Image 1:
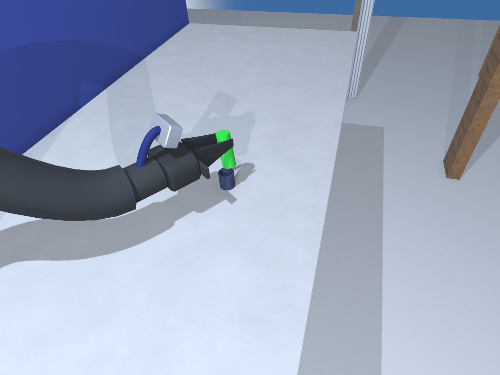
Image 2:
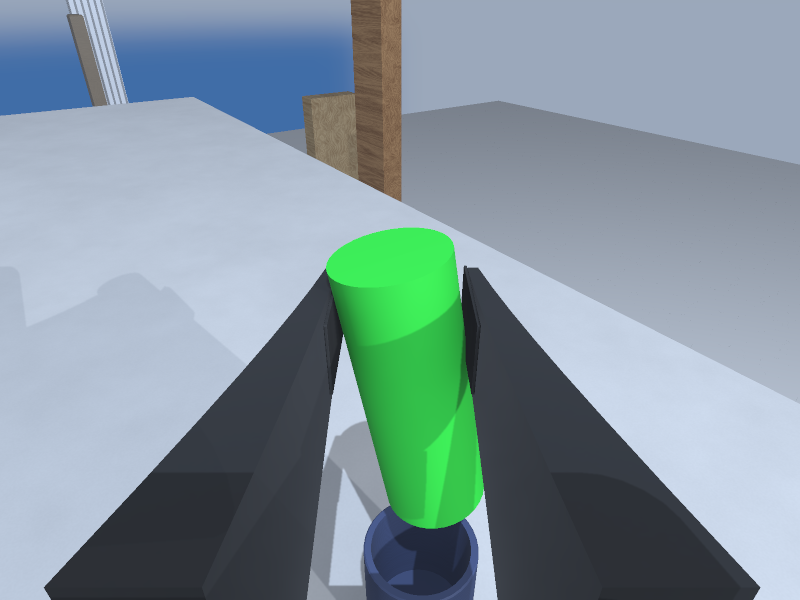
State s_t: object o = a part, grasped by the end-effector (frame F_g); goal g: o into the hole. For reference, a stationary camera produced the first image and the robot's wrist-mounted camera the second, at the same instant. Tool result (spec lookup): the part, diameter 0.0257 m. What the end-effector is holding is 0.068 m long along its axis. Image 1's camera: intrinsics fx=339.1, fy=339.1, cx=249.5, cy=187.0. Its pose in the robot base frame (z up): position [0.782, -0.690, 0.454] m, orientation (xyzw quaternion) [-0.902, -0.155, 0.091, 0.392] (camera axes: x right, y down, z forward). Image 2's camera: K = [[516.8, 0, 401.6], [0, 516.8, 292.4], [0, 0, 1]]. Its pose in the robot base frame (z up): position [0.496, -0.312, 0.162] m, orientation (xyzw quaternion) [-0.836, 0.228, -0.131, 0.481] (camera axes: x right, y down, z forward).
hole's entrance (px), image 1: [225, 171]
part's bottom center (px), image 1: [229, 165]
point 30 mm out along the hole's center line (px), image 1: [224, 159]
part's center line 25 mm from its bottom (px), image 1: [227, 153]
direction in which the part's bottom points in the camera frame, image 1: [0.14, 0.81, 0.57]
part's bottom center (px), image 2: [435, 484]
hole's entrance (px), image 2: [420, 545]
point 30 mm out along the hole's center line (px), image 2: [423, 467]
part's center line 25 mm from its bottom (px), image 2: [421, 414]
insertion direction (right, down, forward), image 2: [0.00, 0.86, 0.50]
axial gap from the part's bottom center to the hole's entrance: 15 mm
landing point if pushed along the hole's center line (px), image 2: [433, 521]
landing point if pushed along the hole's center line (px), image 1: [230, 171]

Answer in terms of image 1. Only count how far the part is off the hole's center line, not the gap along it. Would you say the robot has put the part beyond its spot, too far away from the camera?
Yes

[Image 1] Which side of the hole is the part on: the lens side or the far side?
the far side

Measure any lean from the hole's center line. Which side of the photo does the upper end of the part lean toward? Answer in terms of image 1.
The left.

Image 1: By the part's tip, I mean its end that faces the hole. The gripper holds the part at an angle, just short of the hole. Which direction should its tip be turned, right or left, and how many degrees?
Left, 4.9 degrees

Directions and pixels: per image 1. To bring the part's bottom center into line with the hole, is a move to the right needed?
no

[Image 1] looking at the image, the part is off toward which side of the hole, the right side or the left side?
the right side

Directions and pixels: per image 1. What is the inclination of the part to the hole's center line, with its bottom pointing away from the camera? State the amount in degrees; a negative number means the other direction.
-8.1

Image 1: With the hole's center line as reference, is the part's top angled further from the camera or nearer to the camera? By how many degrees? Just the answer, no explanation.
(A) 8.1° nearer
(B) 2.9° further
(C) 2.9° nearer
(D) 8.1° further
D
